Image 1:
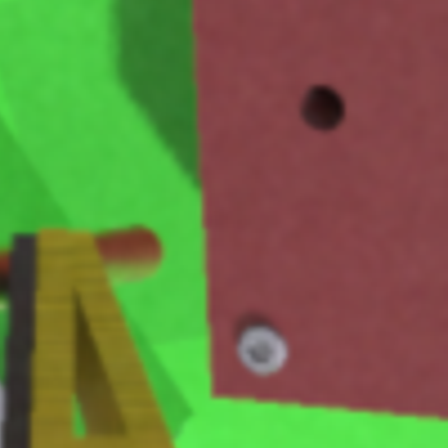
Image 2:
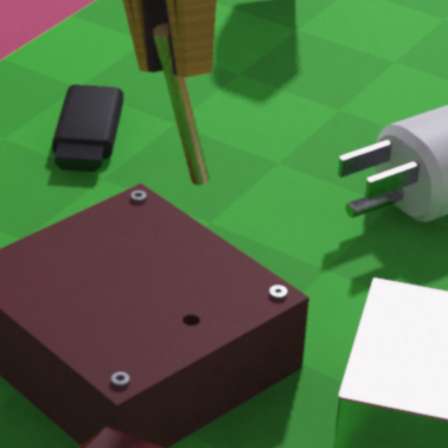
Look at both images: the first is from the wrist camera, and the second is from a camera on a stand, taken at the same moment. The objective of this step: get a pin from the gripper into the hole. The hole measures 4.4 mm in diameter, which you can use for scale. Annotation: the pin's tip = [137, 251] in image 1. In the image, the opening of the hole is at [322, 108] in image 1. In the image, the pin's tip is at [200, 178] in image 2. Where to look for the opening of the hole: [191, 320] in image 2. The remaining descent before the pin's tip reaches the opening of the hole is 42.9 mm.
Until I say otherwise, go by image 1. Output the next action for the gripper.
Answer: Tilt the pin's back end 16° down in the image, pivoting on its tip. Shift the pin 2.3 mm right and 0.8 mm down in the image. Then guide it straight in.
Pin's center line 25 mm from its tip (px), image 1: [16, 273]
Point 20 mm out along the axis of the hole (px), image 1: [256, 174]
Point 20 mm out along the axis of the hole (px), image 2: [193, 254]
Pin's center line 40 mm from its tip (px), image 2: [165, 39]
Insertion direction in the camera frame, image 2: [-0.02, 0.79, 0.62]
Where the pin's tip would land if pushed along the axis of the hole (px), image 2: [194, 326]
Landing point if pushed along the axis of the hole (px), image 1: [297, 96]
